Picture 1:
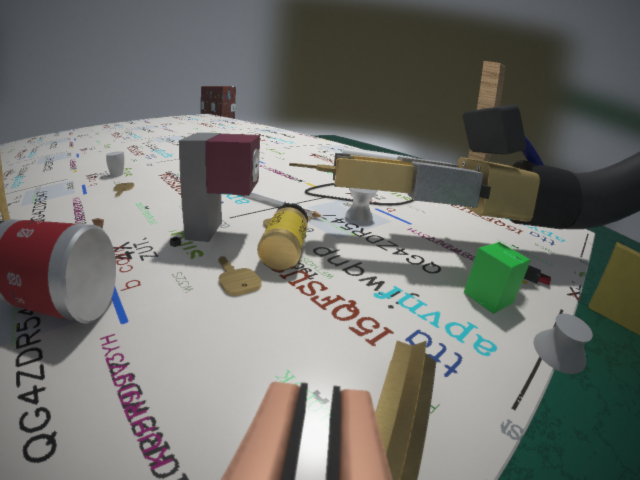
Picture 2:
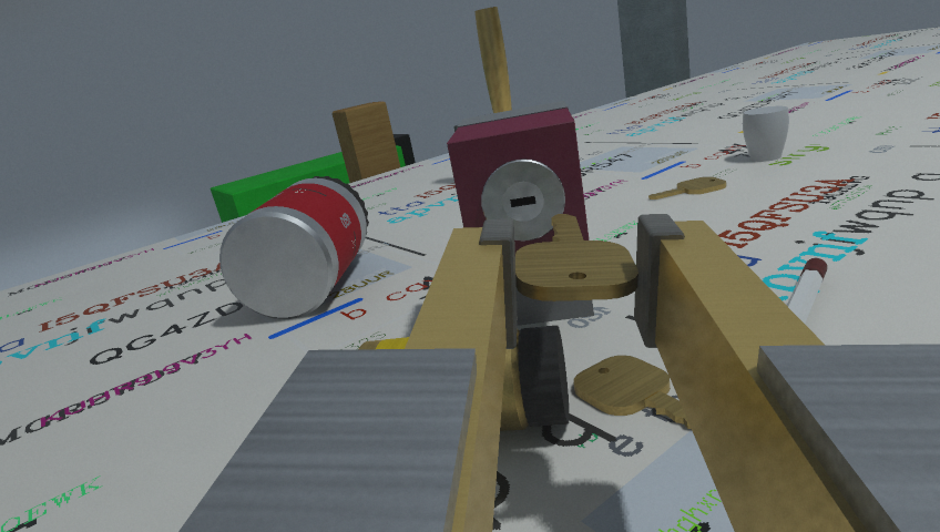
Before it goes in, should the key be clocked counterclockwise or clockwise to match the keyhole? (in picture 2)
counterclockwise
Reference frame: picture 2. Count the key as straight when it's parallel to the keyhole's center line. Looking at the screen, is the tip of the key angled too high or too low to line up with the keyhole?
Too high
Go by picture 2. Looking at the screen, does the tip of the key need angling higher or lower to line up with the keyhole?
Lower
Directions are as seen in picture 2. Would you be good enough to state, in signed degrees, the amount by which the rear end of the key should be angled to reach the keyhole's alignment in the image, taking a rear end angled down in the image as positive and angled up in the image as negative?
-2°
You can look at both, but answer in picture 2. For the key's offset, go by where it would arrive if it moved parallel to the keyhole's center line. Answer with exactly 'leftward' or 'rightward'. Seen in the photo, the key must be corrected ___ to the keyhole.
leftward
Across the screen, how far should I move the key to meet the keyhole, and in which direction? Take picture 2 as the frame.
11.2 mm to the left
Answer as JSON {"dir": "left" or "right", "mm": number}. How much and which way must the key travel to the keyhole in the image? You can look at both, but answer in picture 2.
{"dir": "left", "mm": 11.2}
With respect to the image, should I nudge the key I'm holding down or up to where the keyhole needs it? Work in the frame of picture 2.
down
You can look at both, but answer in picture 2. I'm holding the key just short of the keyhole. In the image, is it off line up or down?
up
